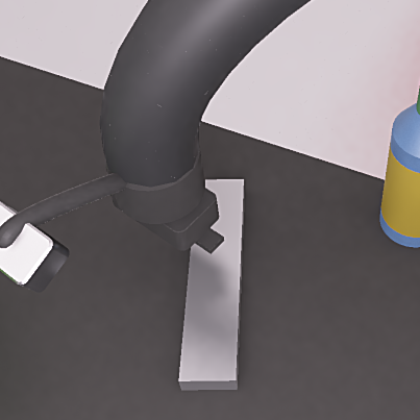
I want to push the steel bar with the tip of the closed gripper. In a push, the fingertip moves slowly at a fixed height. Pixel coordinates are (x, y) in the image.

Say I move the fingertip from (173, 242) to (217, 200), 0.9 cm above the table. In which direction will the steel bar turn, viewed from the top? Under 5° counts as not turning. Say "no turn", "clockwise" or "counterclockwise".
clockwise
